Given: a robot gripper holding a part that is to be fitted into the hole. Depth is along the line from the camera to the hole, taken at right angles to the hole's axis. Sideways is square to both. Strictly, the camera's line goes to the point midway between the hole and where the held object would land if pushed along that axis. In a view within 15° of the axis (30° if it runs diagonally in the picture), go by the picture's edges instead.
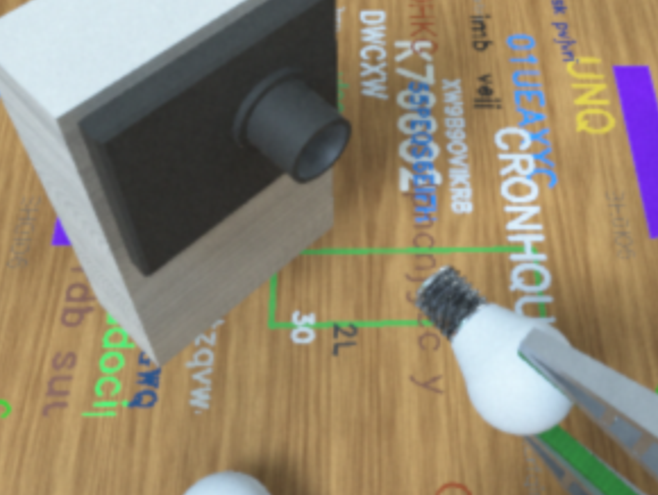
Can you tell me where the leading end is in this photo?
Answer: [432, 284]
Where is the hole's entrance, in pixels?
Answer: [322, 151]
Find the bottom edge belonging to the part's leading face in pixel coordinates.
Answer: [413, 304]
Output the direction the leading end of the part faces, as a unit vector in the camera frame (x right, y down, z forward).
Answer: [-0.68, -0.62, 0.39]
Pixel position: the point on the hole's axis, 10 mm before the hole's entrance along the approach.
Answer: [358, 182]
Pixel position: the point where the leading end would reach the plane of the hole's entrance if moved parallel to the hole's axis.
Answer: [340, 203]
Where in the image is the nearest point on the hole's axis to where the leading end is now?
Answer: [425, 239]
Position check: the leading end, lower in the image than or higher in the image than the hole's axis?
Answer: Lower
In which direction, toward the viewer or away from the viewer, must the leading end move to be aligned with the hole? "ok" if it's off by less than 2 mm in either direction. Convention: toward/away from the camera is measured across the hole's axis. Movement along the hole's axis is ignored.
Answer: Toward
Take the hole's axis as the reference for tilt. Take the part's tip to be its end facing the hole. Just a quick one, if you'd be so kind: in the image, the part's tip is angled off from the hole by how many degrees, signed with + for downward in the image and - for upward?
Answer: -4°
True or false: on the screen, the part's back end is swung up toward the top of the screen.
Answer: False
